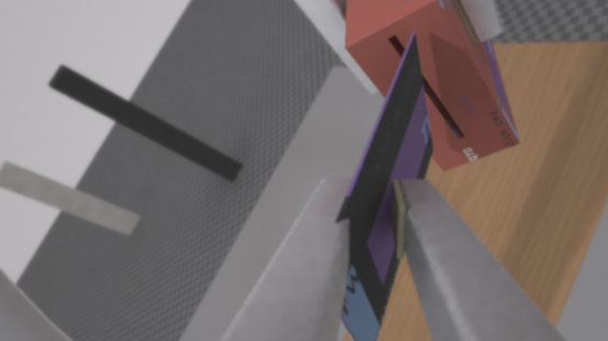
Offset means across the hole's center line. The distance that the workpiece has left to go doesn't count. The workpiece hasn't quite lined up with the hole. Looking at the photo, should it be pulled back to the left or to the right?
It should be pulled back to the right.
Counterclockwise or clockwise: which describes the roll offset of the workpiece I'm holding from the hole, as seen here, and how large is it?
Clockwise, 20°.
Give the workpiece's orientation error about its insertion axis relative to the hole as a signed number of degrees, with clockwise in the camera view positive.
20°
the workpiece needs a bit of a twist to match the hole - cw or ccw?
ccw
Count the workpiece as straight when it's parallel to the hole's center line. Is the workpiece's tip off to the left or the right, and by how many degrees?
The right, 17°
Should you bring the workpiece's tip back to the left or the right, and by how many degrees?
The left, 17°
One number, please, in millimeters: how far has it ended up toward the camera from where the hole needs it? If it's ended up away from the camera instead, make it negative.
+1.8 mm
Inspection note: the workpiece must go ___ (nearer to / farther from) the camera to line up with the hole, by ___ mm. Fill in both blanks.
Farther from, 1.8 mm
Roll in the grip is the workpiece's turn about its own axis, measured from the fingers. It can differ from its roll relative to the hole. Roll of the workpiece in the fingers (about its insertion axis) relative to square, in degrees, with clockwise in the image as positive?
-14°
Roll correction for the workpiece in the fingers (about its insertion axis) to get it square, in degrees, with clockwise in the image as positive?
14°
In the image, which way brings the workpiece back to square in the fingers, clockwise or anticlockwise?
clockwise
